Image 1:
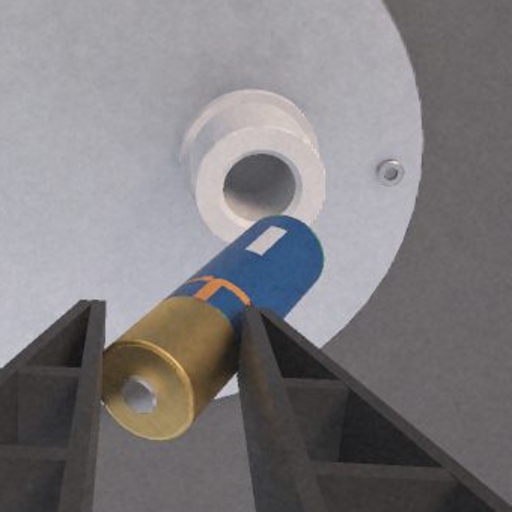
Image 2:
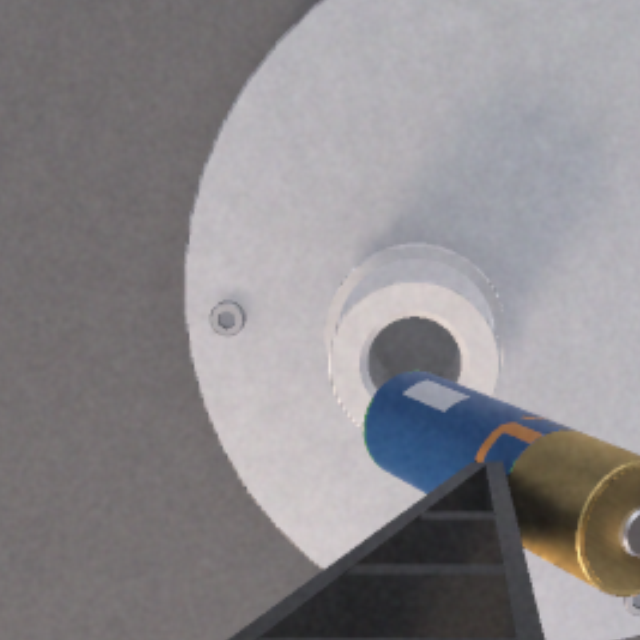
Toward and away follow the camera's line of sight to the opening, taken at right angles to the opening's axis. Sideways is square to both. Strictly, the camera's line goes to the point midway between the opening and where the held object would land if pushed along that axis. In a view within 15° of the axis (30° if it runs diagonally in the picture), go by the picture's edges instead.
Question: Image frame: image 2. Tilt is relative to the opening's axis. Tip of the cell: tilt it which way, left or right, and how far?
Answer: 28.2° to the right
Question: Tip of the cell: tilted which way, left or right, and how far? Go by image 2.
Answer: 28.2° to the left
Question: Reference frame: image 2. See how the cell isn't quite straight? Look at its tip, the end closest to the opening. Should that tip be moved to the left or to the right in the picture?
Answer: Right
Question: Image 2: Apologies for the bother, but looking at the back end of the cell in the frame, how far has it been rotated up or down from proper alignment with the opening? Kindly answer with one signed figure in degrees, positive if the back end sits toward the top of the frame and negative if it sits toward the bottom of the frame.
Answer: +1.5°
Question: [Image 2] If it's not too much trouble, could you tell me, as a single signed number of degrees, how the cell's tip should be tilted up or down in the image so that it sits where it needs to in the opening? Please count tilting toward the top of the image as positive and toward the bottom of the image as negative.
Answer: +1.5°
